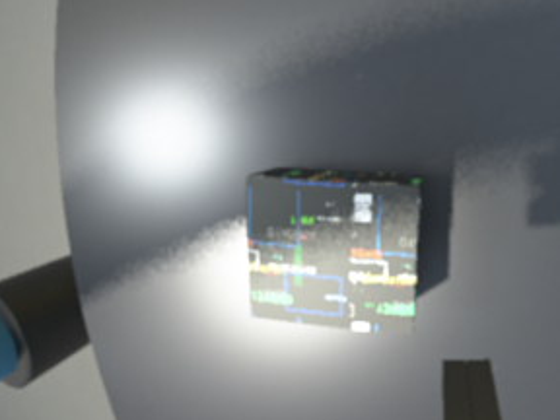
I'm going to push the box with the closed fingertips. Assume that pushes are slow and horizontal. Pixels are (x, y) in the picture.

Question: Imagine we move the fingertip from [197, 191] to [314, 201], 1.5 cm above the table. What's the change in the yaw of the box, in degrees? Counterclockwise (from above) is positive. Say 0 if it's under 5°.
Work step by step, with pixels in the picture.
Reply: In the picture, it goes mostly right.
The center of mass is at [338, 244]. Projected to the push's height, it's at [341, 240].
The push's line passes above the center of mass.
Pushing right, above the center of mass, turns it clockwise.
Answer: -14
